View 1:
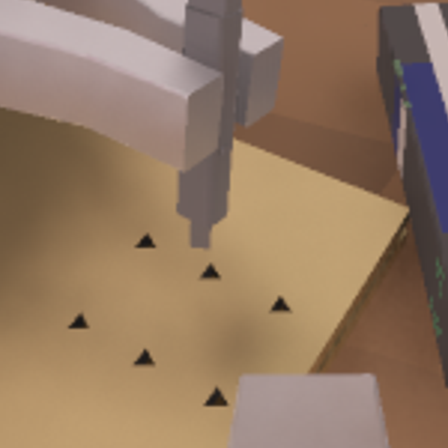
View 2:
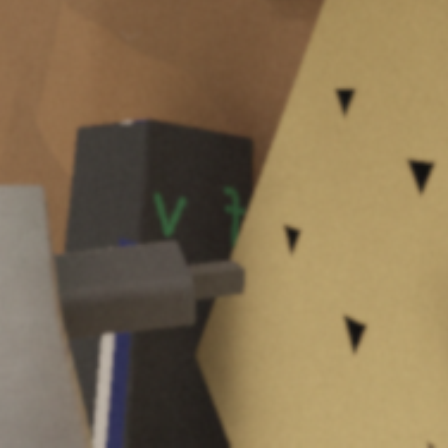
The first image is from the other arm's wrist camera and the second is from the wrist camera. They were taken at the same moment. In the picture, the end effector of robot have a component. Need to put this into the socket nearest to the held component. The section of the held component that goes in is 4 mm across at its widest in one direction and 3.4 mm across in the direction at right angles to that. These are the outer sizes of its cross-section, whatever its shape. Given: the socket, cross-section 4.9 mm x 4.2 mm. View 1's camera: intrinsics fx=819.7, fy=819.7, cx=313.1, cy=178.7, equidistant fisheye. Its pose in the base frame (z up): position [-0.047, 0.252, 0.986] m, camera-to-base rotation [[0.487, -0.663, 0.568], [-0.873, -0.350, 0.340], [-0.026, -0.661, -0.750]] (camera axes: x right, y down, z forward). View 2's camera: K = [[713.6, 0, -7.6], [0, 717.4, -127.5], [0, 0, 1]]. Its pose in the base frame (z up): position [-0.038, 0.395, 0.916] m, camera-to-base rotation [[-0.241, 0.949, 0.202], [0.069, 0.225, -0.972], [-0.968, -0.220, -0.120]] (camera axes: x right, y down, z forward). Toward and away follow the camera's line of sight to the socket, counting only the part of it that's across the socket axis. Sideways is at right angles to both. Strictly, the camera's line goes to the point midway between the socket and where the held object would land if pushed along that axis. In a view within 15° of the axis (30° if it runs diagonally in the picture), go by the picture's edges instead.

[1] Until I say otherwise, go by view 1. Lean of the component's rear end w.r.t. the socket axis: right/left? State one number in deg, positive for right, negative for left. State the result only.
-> +12
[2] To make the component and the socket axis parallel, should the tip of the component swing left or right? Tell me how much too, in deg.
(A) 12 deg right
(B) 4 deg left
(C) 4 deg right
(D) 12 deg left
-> A
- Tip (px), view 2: (241, 274)
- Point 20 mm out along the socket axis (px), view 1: (197, 212)
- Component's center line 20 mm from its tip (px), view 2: (89, 292)
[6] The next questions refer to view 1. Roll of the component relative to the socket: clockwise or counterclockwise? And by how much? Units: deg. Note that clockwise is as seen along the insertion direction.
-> Unclear from this view: probably between 17 deg clockwise and 11 deg counterclockwise. I'd look again from closer, or from another side.
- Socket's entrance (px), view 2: (354, 331)
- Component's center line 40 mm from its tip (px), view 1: (211, 51)
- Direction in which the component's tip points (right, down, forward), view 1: [-0.12, 0.83, 0.54]
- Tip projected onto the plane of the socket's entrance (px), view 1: (211, 291)
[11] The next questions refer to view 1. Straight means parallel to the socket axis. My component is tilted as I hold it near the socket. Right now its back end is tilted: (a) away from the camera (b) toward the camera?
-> a
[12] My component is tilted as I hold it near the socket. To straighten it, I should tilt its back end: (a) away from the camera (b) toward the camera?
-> b
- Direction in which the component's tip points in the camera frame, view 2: [0.99, -0.08, 0.06]
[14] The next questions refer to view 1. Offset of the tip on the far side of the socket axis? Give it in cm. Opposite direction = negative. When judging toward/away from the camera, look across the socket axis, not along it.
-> -0.4
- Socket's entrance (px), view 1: (210, 273)
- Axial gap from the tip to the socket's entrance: 1.6 cm
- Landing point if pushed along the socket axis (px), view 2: (352, 292)
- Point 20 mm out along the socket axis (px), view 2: (210, 309)
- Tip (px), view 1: (200, 244)
